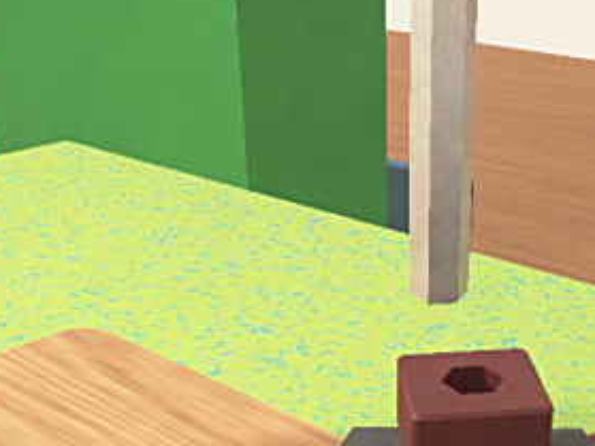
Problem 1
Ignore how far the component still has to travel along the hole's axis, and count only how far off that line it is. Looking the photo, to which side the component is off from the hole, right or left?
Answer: Left
